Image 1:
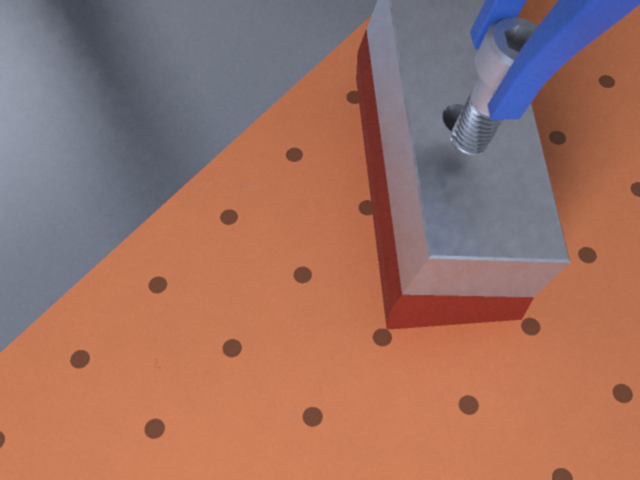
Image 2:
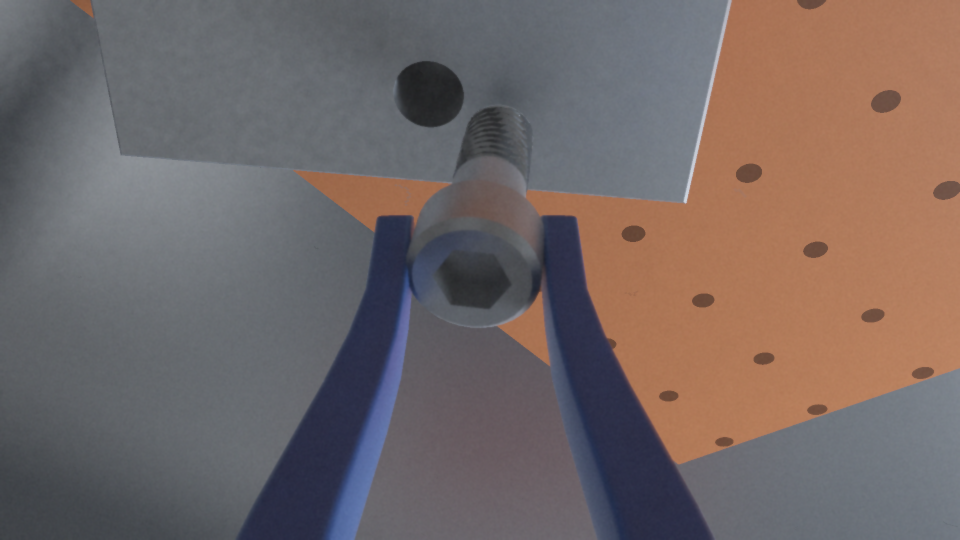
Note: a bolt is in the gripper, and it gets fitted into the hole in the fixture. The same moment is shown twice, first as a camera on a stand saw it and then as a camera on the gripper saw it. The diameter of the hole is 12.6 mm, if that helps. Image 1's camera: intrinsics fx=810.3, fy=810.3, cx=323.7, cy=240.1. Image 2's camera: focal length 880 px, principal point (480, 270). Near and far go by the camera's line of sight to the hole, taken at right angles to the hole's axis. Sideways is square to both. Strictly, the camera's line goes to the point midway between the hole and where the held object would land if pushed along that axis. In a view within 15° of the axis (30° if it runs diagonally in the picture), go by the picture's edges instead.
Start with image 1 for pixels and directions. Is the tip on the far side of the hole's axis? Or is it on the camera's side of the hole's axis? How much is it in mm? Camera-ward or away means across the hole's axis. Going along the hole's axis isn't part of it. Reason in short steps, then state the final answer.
Image 1: tip at (468, 139), hole at (461, 120)
Image 2: tip at (499, 134), hole at (428, 94)
Let g be the gap along the axis, d the offset away from image 1's camera, and s the offset to the right in image 1
s ≈ 5.2 mm
In image 1 it looks -3.9 mm out along the axis: 0.68 g + 0.73 d - 0.01 s = -3.9
In image 2 it looks 13.5 mm across the axis (right is positive): -0.93 d + 0.36 s = 13.5
Solving: g = 7.8 mm, d = -12.5 mm
So: Camera's side, 12.5 mm
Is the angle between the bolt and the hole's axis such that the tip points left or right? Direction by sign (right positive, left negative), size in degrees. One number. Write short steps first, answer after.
Tip at (468, 139)
30 mm back along its center line: (506, 71)
If it were straight, that would be at (510, 75)
The difference has a component of 5.3 px left
At about 3.75 px/mm, that's 5.3 / 3.75 = 1.4 mm
Its back end leans asin(1.4 / 30) = 3° that way, so its tip points right
So: 3
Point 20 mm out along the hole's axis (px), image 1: (485, 79)
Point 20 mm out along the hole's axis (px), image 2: (414, 145)
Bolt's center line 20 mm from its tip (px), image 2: (487, 195)
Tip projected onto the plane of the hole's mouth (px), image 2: (501, 115)
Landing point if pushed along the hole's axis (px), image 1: (459, 154)
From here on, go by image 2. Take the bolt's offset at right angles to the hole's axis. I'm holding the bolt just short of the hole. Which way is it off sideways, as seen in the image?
Right.
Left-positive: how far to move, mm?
13.5 mm
